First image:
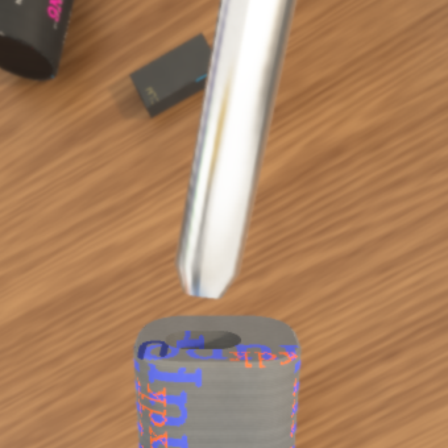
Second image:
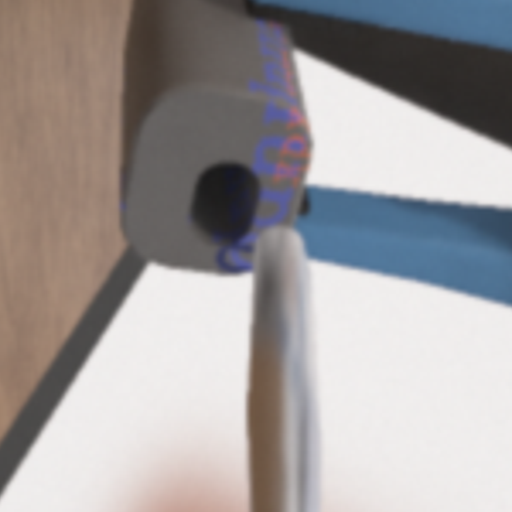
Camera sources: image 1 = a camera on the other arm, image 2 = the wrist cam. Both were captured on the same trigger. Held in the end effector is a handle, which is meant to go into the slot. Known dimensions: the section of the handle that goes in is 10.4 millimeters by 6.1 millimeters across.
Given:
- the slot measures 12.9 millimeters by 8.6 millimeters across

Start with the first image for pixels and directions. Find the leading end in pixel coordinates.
(202, 294)
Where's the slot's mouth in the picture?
(202, 339)
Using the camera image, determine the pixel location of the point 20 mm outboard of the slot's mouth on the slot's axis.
(201, 218)
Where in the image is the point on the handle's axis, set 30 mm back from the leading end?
(243, 77)
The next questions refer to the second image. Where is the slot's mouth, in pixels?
(224, 204)
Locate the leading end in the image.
(283, 253)
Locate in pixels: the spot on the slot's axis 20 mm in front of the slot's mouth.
(233, 292)
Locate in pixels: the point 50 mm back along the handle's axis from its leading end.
(284, 448)
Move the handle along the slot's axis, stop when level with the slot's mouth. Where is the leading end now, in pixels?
(277, 211)
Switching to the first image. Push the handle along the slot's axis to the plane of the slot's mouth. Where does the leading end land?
(202, 355)
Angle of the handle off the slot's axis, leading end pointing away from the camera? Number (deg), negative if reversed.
-7.2
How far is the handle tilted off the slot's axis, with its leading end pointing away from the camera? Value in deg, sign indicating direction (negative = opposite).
-7.2
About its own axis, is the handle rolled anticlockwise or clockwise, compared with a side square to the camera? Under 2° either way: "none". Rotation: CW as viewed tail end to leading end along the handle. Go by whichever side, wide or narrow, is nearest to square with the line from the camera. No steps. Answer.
Anticlockwise
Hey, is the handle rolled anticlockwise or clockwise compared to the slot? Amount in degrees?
Anticlockwise, 28.1°
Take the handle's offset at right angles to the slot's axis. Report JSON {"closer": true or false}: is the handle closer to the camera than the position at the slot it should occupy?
{"closer": true}
